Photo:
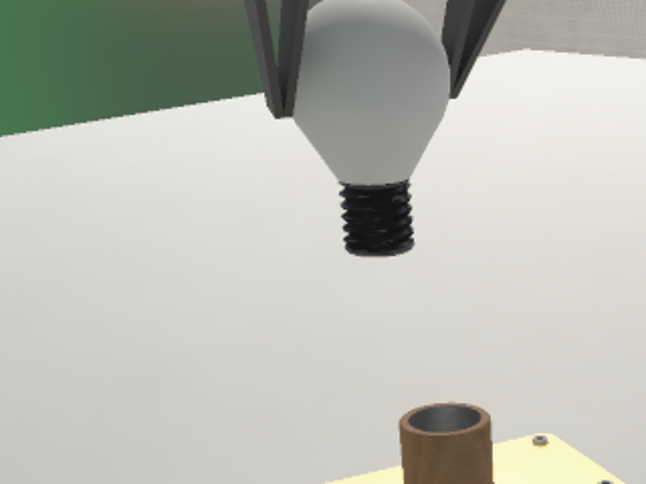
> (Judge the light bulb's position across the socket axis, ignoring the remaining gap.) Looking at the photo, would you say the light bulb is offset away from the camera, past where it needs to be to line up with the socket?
No

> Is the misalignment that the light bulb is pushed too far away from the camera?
No

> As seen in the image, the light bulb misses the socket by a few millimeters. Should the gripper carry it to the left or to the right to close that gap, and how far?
To the right, 11 mm

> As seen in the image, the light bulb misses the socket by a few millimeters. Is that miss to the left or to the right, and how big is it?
To the left, 11 mm
